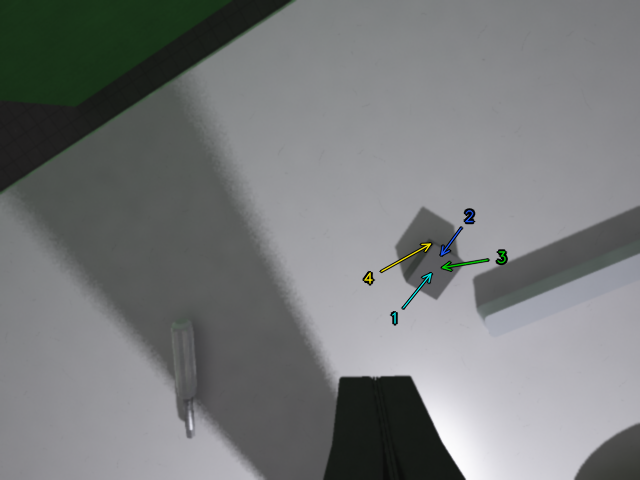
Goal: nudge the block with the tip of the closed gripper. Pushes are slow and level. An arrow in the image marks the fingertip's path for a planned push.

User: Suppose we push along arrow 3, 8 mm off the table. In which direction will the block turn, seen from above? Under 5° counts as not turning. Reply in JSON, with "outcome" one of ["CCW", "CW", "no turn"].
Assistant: {"outcome": "CCW"}
